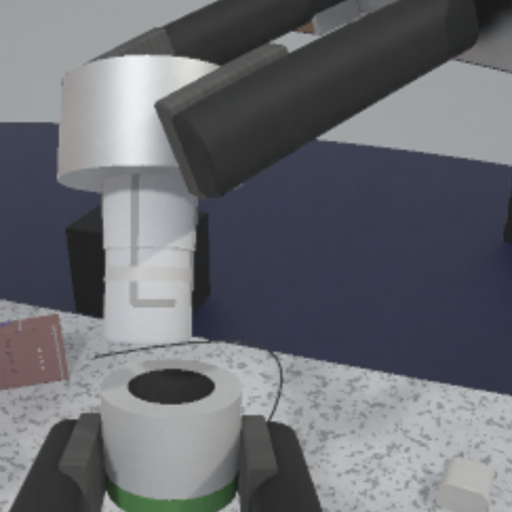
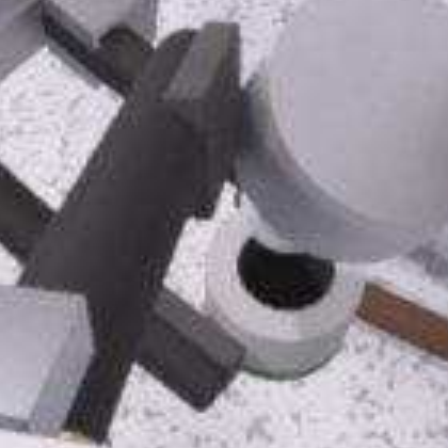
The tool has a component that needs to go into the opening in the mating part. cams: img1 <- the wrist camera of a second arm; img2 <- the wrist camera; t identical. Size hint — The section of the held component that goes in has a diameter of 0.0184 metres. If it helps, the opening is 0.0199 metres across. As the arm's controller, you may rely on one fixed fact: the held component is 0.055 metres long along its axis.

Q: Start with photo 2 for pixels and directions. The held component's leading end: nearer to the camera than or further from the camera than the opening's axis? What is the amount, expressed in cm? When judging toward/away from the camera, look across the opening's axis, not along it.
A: Further, 0.63 cm
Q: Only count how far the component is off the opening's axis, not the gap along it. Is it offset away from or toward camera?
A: Away
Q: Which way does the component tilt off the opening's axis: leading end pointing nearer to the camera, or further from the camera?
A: Further
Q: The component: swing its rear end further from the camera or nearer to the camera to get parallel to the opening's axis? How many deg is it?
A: Further, 7.3 degrees
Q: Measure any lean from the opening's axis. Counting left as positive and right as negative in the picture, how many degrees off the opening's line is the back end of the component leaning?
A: -13.7°
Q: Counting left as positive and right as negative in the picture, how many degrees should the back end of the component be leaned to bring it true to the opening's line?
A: 13.7°
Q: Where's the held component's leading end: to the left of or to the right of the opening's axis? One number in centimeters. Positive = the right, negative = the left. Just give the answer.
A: -0.21
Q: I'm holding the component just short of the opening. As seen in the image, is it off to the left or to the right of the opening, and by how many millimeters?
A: To the left, 2.1 mm
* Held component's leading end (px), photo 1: (148, 340)
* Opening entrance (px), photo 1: (171, 385)
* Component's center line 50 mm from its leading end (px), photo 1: (152, 108)
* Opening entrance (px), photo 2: (286, 266)
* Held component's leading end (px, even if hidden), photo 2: (286, 208)
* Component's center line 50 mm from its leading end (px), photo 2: (385, 109)
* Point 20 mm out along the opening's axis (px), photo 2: (295, 221)
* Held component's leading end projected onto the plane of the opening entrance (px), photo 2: (281, 237)
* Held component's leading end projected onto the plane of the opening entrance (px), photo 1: (148, 394)
